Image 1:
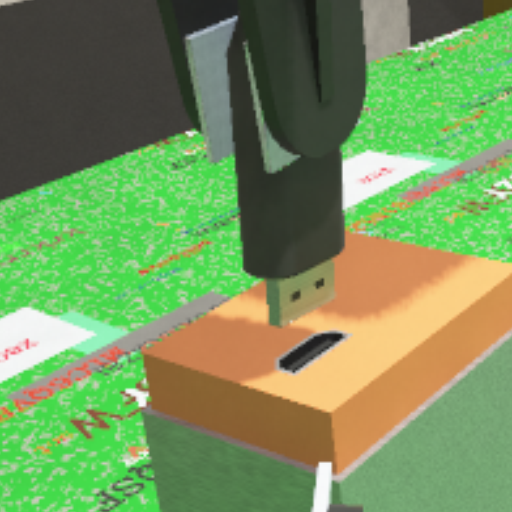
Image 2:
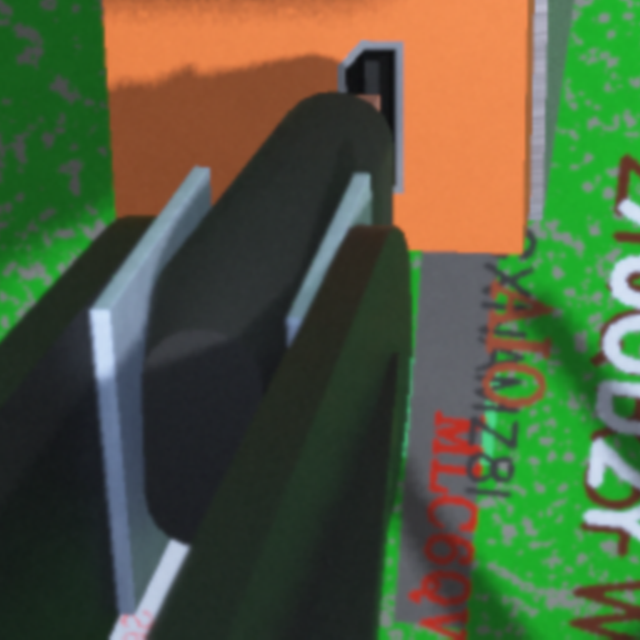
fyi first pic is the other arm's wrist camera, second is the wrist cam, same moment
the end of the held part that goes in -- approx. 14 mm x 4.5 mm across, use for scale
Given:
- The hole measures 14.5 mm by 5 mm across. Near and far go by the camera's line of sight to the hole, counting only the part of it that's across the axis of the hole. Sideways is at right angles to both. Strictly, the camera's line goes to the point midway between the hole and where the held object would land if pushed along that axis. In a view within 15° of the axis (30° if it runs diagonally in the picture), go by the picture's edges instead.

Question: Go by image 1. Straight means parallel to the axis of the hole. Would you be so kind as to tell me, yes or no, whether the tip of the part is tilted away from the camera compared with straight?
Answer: No
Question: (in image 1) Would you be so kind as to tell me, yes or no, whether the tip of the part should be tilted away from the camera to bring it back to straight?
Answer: Yes
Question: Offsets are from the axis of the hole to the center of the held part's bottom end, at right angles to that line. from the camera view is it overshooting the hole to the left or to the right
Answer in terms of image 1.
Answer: to the left
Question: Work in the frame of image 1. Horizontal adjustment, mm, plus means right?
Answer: 1.1 mm
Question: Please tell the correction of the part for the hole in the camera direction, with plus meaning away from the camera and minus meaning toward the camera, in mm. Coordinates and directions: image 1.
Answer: +1.3 mm
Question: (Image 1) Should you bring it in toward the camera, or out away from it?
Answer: Out away from it
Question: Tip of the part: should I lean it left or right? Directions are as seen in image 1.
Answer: Right.
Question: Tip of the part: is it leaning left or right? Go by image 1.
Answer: Left.
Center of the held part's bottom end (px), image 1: (298, 311)
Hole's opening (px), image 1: (310, 350)
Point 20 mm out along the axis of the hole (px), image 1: (297, 240)
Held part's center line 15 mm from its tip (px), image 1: (293, 224)
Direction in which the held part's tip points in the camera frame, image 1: [0.04, 0.93, 0.38]
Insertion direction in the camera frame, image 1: [0.09, 0.91, 0.42]
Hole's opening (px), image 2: (371, 117)
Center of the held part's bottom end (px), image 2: (355, 166)
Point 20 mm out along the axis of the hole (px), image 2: (327, 201)
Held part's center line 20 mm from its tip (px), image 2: (309, 248)
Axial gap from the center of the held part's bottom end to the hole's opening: 8.2 mm
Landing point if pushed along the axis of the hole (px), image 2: (371, 134)
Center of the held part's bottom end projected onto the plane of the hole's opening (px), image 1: (303, 355)
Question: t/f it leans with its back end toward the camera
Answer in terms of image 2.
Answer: true
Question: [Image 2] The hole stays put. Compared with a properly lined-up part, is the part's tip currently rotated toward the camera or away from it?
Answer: The tip is rotated 4° away from the camera.
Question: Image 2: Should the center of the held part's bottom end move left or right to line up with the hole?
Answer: Left
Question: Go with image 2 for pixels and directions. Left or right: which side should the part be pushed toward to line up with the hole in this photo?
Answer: left
